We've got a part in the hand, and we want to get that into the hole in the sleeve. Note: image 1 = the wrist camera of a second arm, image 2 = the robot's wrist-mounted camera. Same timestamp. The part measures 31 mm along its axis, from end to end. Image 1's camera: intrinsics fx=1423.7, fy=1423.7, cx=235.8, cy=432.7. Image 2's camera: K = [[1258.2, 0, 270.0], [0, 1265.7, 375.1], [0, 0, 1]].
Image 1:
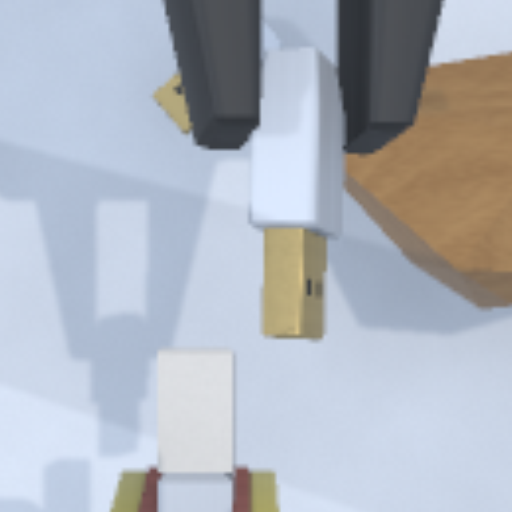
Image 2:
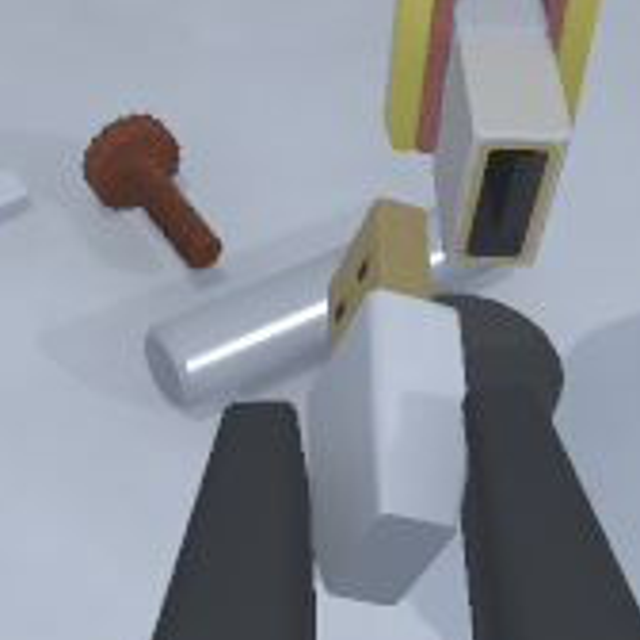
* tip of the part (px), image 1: (293, 338)
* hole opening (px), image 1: (197, 351)
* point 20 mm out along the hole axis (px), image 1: (196, 170)
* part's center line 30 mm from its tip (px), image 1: (301, 71)
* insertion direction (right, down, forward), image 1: [0.00, 1.00, 0.02]
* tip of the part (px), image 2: (374, 249)
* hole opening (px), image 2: (505, 205)
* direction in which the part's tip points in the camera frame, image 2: [0.02, -0.77, 0.64]
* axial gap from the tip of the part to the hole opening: 2 mm
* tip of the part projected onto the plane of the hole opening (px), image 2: (373, 235)
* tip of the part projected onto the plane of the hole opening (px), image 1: (293, 352)
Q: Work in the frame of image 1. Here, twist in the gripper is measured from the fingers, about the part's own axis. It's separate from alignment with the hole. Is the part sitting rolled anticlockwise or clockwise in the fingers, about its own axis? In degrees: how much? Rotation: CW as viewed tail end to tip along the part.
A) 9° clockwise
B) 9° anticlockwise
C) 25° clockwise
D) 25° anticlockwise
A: C
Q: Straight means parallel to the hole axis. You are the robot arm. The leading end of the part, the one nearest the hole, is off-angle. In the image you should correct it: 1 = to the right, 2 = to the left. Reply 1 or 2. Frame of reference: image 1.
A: 1
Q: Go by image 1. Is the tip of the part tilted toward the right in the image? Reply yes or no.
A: no
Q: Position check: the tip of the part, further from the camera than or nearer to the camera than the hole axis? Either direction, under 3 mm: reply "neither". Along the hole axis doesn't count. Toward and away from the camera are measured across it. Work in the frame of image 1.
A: further
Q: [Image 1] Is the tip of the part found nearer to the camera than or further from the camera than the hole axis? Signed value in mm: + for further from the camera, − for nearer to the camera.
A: 4
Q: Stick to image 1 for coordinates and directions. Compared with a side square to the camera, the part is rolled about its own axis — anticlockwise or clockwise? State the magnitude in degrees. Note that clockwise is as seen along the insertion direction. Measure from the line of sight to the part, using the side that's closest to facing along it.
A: clockwise, 14°
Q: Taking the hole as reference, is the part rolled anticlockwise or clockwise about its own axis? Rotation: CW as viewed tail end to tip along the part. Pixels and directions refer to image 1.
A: clockwise
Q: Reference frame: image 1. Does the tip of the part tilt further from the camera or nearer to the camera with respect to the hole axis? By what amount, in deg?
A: further, 1°
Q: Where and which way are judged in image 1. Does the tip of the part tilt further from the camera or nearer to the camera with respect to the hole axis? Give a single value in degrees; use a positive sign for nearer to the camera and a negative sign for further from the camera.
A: -1
